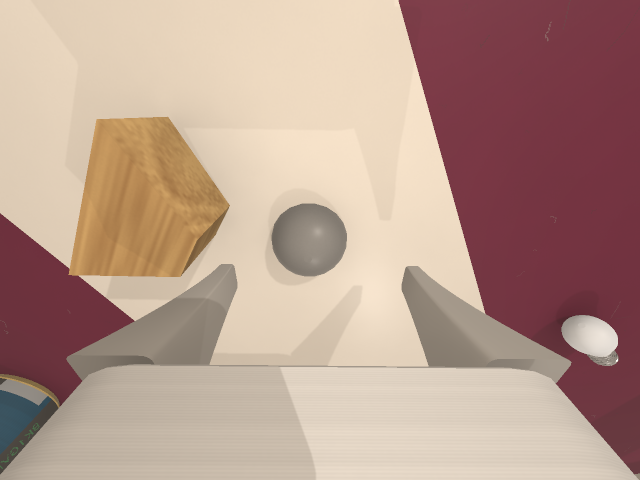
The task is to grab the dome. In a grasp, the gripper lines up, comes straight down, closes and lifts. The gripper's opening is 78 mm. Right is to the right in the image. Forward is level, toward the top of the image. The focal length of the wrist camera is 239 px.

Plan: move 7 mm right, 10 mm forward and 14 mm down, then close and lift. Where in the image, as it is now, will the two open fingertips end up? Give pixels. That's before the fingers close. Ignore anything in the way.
[256, 242] and [412, 244]

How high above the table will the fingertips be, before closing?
12 mm

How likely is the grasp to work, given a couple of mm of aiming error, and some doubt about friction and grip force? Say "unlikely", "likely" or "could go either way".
could go either way

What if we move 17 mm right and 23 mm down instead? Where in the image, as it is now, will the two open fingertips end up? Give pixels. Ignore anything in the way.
[279, 249] and [420, 251]

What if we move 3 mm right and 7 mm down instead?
[246, 266] and [404, 268]
